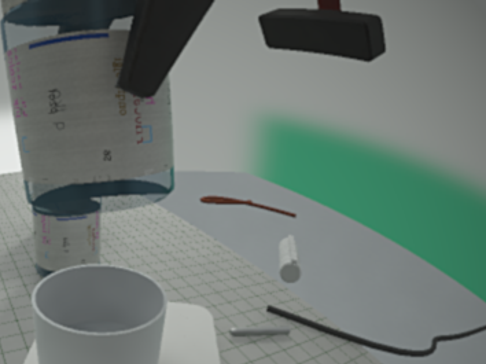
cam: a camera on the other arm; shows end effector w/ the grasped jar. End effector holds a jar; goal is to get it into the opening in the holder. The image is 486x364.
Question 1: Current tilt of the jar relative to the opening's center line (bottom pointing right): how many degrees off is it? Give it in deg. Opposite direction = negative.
6

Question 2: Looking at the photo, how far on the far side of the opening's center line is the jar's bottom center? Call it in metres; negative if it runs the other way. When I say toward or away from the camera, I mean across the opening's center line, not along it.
-0.002

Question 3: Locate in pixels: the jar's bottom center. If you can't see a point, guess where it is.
(100, 193)

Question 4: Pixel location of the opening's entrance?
(99, 294)

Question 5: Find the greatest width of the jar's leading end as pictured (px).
136 px

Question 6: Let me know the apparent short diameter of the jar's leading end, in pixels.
33 px

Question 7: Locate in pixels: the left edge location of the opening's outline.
(35, 293)

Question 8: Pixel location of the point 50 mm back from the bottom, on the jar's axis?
(86, 62)

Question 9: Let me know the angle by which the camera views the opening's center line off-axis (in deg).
59°

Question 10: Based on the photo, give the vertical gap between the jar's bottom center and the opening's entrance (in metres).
0.046 m

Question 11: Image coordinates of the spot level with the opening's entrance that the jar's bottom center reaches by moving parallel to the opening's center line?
(98, 295)

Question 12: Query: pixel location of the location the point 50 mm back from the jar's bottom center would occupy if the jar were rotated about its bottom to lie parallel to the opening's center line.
(102, 61)
